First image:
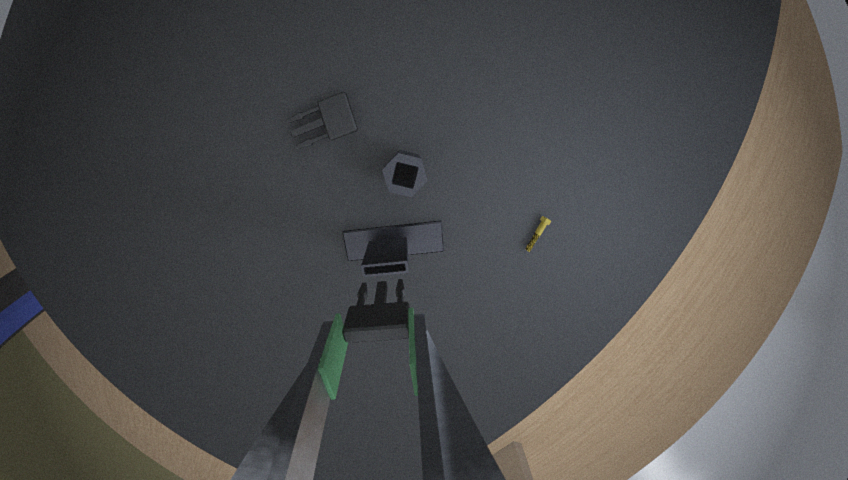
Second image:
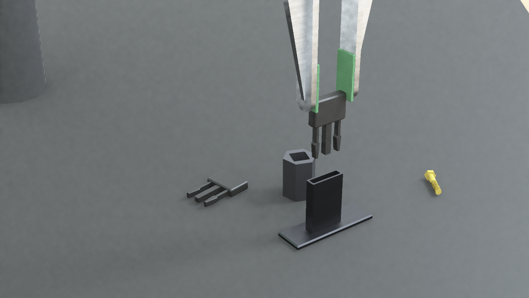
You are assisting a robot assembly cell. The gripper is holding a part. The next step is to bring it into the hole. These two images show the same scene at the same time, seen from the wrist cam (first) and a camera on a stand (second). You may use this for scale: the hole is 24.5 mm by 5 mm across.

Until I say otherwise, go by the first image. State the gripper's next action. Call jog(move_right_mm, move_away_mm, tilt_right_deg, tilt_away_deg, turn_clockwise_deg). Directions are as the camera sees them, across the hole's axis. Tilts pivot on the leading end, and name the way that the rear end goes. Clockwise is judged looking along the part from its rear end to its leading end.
jog(0.0, 0.0, 0, 0, 0)
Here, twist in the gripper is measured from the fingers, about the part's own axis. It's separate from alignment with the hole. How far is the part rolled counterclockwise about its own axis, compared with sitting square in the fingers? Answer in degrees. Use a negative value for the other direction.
0.0
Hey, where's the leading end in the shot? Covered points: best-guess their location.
(382, 284)
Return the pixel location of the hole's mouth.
(384, 269)
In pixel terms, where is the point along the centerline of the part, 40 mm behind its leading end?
(376, 330)
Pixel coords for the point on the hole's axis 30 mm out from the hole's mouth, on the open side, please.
(381, 295)
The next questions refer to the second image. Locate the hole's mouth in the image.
(325, 176)
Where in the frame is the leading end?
(325, 153)
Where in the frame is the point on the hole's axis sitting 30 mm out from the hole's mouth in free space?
(326, 138)
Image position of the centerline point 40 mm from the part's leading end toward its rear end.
(327, 100)
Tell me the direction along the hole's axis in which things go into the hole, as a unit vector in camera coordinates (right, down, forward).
[0.00, 0.89, 0.46]
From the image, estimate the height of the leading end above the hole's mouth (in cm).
1.8 cm
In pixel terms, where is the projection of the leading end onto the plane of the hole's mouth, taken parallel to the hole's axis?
(325, 176)
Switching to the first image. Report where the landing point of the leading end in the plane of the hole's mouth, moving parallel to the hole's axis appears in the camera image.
(384, 269)
